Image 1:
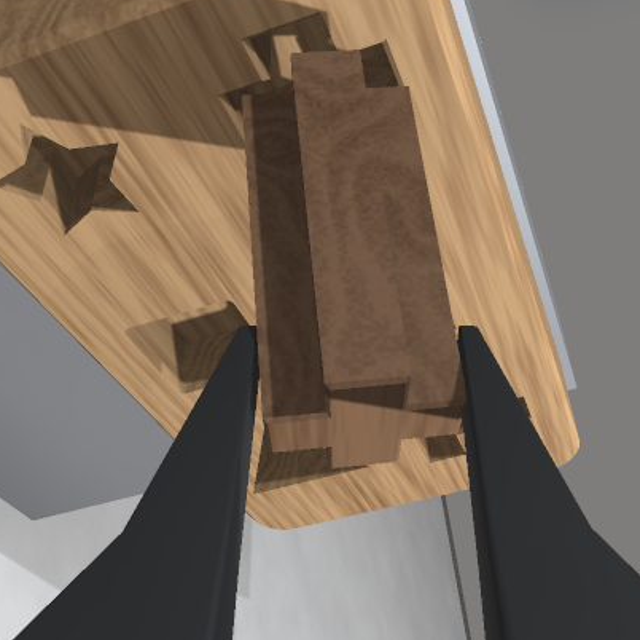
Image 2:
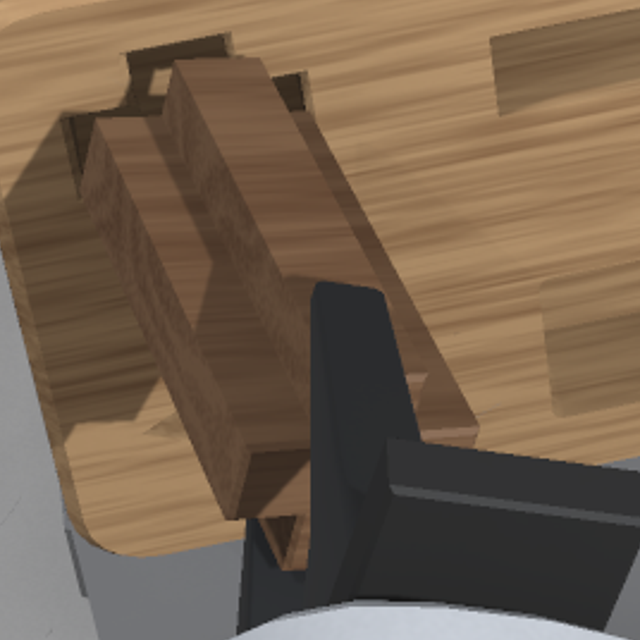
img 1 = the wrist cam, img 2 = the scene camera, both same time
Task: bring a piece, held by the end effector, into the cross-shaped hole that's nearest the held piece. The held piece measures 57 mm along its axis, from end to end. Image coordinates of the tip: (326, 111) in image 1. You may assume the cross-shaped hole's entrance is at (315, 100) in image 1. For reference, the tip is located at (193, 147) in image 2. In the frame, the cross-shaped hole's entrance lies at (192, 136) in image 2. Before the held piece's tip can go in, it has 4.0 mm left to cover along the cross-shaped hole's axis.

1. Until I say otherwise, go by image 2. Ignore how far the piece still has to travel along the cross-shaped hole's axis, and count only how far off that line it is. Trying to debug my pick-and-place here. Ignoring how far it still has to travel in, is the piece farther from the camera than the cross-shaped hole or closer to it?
Closer
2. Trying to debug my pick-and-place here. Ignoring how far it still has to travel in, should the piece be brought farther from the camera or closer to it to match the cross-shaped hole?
Farther
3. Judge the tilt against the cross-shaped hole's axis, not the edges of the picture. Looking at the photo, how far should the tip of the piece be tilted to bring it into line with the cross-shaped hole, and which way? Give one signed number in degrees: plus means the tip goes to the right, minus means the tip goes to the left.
10°
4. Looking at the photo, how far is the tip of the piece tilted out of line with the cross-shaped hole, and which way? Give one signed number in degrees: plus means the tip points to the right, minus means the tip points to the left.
-10°
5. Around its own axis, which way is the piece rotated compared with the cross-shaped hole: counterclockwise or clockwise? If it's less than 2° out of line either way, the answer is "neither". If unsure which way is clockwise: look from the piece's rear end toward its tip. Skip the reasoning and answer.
Clockwise
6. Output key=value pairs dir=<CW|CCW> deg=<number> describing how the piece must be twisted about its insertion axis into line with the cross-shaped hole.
dir=CCW deg=20
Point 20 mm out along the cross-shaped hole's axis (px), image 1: (317, 179)
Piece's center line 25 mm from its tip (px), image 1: (341, 234)
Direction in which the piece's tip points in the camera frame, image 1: [-0.13, -0.86, 0.48]
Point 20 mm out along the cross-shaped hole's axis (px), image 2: (213, 250)
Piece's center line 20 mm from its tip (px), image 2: (246, 254)
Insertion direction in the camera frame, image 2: [-0.19, -0.60, 0.78]
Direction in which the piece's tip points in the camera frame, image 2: [-0.36, -0.55, 0.75]
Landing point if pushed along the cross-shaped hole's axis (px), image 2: (189, 125)
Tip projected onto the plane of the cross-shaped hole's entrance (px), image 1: (325, 96)
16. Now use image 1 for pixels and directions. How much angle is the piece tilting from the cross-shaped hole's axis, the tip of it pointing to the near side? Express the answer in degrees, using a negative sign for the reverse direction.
10
